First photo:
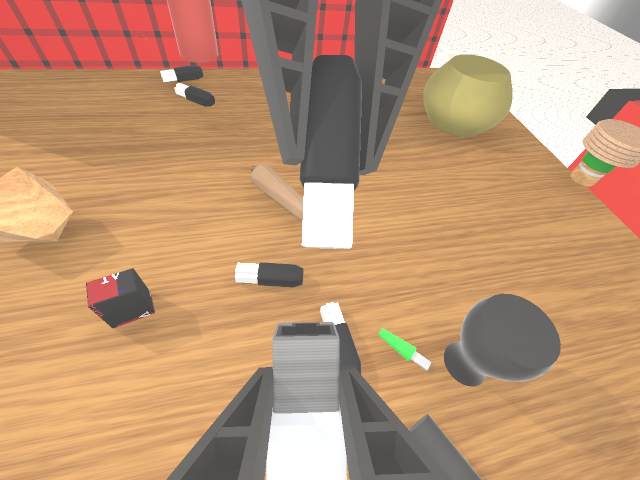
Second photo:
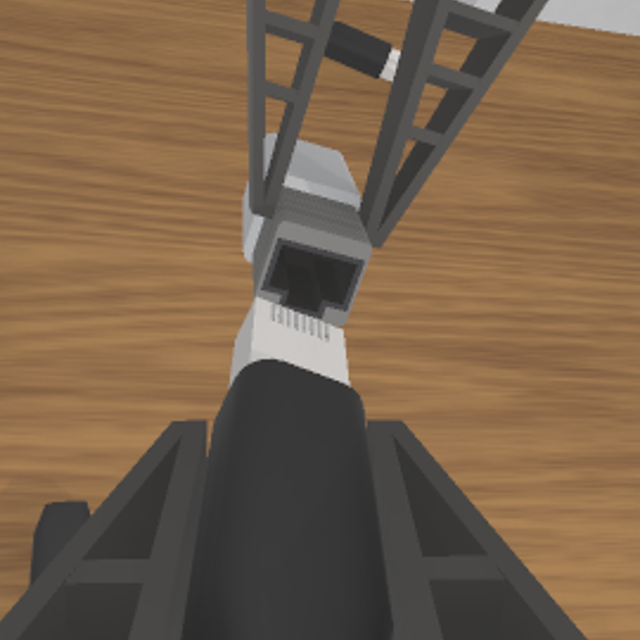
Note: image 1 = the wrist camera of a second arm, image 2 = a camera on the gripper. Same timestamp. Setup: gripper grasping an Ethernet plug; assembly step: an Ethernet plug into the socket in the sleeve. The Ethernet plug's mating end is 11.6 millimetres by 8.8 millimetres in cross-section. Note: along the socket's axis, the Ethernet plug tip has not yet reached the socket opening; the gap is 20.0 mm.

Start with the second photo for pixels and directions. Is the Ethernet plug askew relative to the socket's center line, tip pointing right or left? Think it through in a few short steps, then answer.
Tip at [289, 333]
30 mm back along its center line: [286, 539]
If it were straight, that would be at [311, 522]
The difference has a component of 27.0 px left
At about 11.97 px/mm, that's 27.0 / 11.97 = 2.3 mm
Its tail end leans asin(2.3 / 30) = 4° that way, so its tip points right
=> Right
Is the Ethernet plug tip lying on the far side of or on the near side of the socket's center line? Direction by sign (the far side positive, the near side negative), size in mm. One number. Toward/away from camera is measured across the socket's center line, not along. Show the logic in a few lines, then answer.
The second photo: tip at [289, 333], socket at [313, 275]
The first photo: tip at [327, 247], socket at [306, 330]
Let g be the gap along the axis, d the offset away from the second photo's camera, and s the offset to the right in the second photo
s ≈ -4.4 mm
In the second photo it looks 6.3 mm out along the axis: 0.45 g + 0.89 d + 0.04 s = 6.3
In the first photo it looks 19.0 mm out along the axis: 0.96 g + 0.26 d - 0.13 s = 19.0
Solving: g = 20.0 mm, d = -2.8 mm
=> -2.8
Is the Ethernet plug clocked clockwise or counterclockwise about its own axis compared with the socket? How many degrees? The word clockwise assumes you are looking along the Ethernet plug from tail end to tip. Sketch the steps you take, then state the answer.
Across its tip, its midline runs from [245, 317] to [332, 350]
Matched to the socket, that would run from [243, 321] to [333, 346]
So it's rolled about 6° clockwise
=> Clockwise, 6°
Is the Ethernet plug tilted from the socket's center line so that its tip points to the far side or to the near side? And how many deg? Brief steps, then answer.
If it were straight, the Ethernet plug would be seen about 31° from end-on
It's seen about 34° from end-on
Its tail end leans 34 - 31 = 3° to the far side, so its tip points to the near side
=> Near side, 3°
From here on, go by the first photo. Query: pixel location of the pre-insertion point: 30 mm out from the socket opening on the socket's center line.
[305, 206]
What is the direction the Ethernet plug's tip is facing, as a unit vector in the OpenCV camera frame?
[-0.04, 1.00, -0.07]
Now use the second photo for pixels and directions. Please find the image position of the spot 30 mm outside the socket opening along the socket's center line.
[337, 396]
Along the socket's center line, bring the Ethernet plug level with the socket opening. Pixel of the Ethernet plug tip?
[280, 263]
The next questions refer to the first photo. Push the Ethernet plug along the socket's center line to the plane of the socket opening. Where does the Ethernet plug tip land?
[327, 330]
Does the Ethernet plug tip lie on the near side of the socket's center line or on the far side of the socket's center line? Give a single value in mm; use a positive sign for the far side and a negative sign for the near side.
-0.3
